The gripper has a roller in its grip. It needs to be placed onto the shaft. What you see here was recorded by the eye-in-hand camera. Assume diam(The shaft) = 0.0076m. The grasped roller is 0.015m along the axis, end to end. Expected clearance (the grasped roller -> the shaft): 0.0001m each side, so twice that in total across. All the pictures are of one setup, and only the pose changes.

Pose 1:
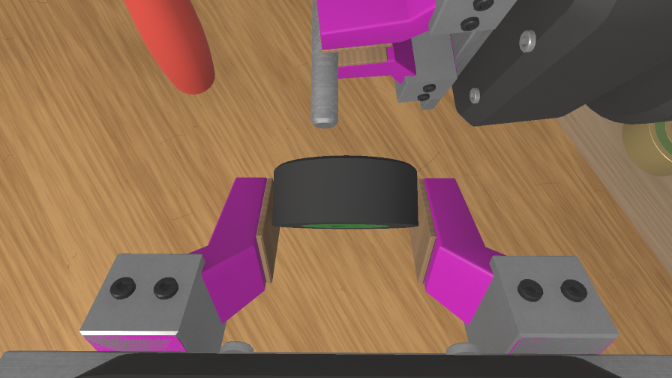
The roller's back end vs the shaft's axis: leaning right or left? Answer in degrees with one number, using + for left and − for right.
0
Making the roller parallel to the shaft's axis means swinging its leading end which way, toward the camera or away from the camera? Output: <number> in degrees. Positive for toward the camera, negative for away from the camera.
0
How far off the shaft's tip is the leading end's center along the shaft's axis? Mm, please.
12.9 mm

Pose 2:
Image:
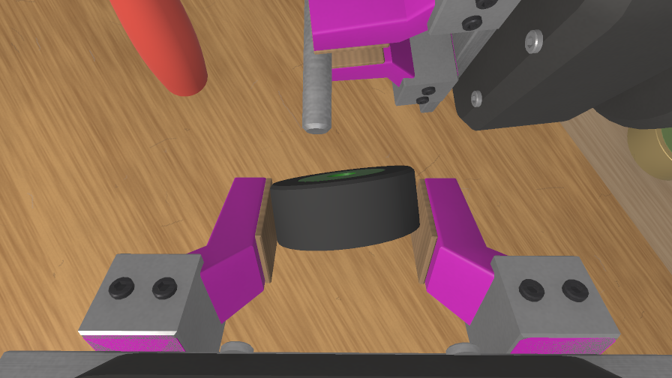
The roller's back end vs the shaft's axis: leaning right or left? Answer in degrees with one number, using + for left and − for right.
-8
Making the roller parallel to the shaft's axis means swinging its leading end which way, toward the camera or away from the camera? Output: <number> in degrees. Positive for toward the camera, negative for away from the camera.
-14
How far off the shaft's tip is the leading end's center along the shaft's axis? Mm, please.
11.0 mm

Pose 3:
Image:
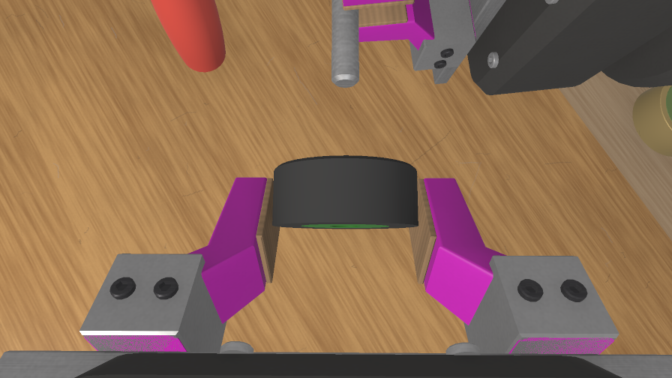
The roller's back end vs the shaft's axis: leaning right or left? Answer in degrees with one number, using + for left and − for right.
0
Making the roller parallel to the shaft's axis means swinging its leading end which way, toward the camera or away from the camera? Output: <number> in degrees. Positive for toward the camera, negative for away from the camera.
0
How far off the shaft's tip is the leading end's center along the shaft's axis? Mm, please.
24.2 mm

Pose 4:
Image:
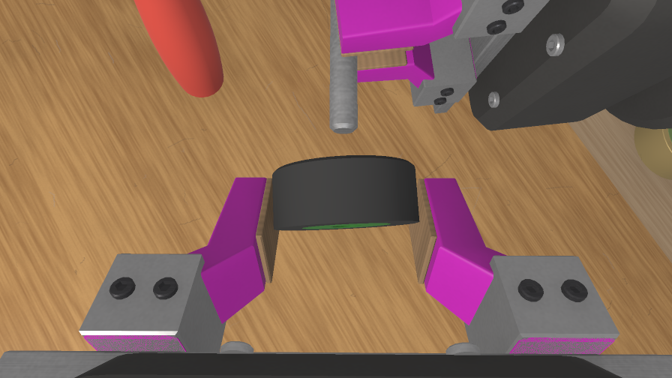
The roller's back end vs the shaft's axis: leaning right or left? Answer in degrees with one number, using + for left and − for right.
-3
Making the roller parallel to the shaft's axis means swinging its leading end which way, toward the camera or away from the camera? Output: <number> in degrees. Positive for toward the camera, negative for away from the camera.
0
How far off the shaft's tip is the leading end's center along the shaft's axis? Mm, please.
10.8 mm

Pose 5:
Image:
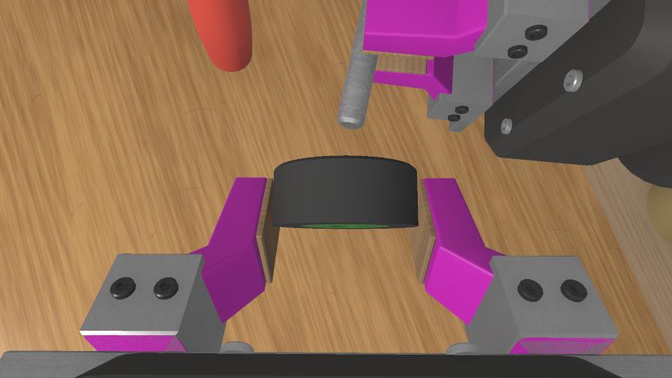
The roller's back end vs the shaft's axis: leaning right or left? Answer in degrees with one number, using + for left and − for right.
-12
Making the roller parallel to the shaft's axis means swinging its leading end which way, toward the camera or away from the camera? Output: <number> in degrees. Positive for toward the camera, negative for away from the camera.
0
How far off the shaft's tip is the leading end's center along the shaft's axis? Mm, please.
12.5 mm

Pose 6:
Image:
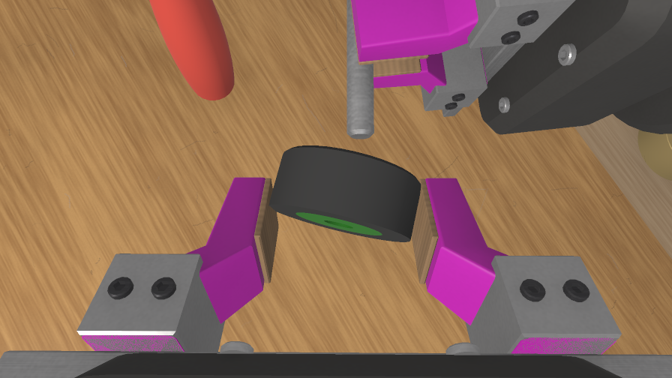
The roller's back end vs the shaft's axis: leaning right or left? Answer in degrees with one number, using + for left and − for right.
13
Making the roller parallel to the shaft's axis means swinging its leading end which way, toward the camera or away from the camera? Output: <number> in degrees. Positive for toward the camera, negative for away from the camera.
4
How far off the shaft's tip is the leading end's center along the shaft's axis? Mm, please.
10.3 mm

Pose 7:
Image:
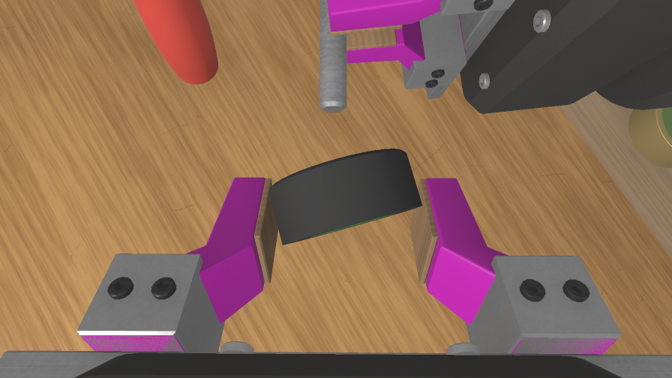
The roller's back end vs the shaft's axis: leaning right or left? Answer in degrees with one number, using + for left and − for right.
-16
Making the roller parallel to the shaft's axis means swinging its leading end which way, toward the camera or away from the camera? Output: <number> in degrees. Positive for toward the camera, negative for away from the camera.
-1
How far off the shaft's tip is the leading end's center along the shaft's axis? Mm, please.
17.1 mm

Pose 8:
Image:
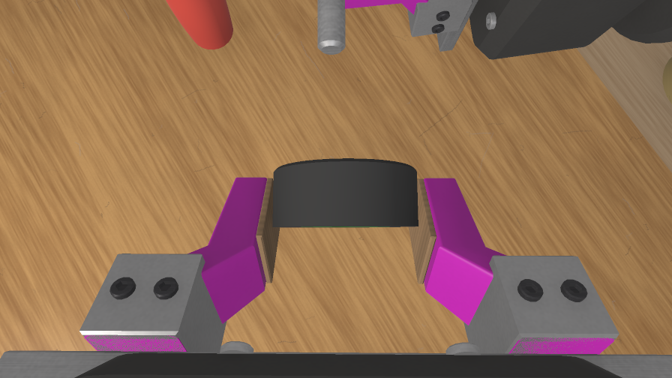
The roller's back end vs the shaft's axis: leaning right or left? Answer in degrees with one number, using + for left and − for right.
0
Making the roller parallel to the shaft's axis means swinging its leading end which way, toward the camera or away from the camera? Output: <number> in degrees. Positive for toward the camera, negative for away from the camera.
1
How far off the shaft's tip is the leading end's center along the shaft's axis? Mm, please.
33.2 mm
